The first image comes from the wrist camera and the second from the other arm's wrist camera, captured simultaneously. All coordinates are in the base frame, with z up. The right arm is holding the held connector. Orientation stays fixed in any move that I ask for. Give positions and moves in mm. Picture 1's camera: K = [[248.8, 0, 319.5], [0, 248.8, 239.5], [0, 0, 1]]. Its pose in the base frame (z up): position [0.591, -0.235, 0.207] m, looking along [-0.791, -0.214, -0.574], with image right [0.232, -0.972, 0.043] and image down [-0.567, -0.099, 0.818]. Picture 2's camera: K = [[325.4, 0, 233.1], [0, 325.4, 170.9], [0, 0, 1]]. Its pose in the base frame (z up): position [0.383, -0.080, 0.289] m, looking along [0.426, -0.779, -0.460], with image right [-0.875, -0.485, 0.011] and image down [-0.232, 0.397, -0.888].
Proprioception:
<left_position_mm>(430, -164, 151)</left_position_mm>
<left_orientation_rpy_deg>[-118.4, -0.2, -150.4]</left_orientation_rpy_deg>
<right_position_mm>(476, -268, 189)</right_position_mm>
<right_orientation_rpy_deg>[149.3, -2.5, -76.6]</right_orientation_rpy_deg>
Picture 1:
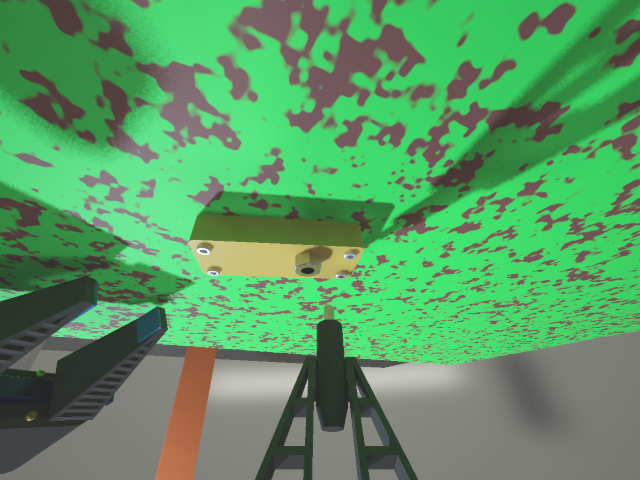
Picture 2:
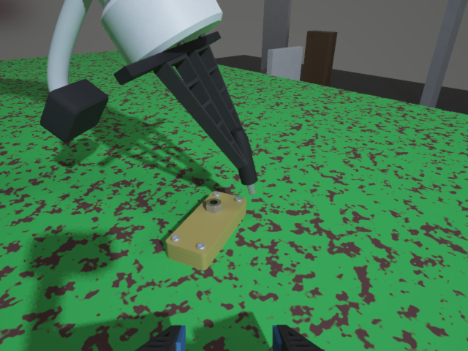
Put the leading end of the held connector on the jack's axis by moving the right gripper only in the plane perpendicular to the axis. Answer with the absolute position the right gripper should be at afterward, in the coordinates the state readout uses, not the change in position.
(501, -252, 189)
